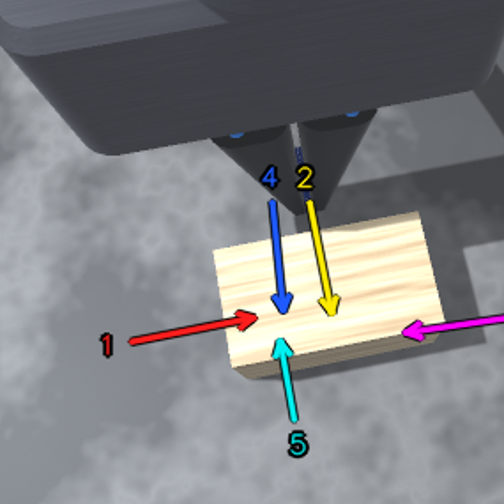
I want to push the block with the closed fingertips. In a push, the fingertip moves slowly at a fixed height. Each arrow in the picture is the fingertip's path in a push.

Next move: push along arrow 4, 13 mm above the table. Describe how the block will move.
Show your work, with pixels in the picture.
The push goes from (272, 202) to (283, 310).
In the picture, it goes mostly down.
The center of mass is at (329, 298).
The push's line passes left of the center of mass.
Pushing down, left of the center of mass, turns it counterclockwise.
Answer: It slides, and turns counterclockwise by about 30° (seen from above).
